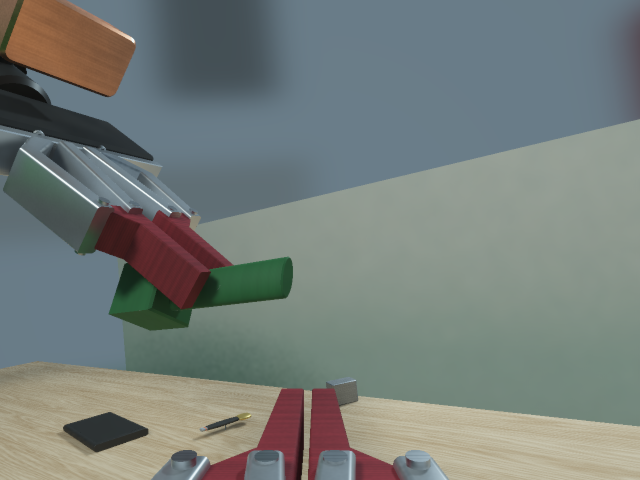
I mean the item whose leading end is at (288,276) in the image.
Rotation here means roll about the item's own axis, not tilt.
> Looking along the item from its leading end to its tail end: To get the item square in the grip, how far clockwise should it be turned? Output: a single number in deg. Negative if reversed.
-27

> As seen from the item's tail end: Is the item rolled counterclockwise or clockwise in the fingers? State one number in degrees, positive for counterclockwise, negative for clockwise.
27

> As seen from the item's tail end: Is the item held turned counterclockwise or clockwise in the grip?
counterclockwise

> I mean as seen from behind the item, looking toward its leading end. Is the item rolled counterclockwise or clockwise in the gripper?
counterclockwise
